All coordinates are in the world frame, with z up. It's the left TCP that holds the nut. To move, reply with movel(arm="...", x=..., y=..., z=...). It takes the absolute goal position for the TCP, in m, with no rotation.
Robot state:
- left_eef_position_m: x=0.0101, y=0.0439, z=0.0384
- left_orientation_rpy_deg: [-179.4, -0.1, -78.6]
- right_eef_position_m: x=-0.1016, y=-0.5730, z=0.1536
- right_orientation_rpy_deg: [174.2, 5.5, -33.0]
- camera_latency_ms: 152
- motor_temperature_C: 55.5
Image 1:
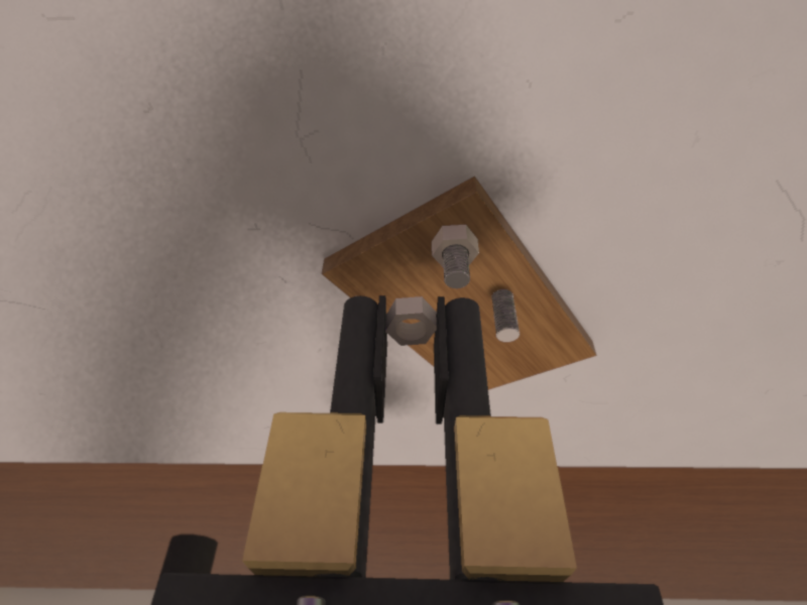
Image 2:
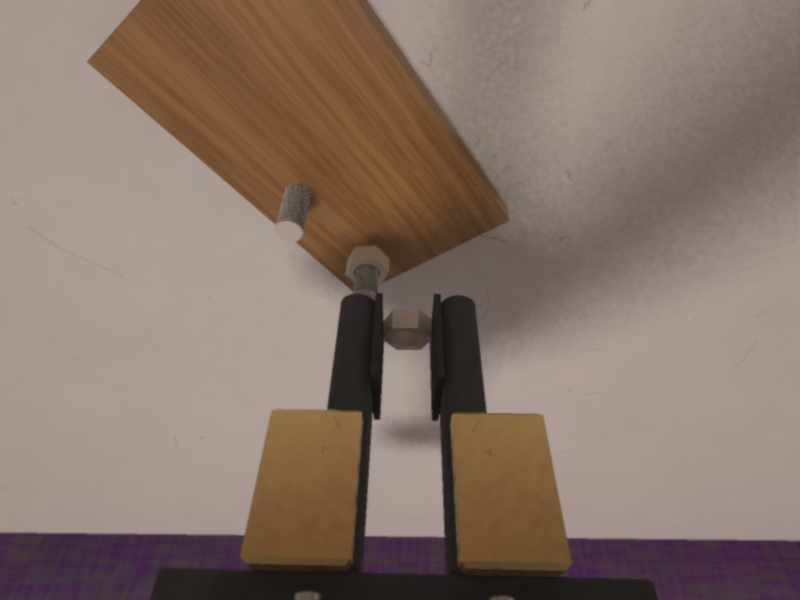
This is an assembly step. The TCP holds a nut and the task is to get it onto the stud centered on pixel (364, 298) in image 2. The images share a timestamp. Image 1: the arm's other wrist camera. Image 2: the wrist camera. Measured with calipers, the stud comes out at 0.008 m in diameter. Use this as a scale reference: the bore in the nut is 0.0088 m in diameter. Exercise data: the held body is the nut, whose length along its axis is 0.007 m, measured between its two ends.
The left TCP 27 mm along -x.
movel(arm="left", x=-0.0169, y=0.0439, z=0.0384)
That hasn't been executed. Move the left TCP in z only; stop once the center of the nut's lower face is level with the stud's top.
movel(arm="left", x=0.0101, y=0.0439, z=0.0277)
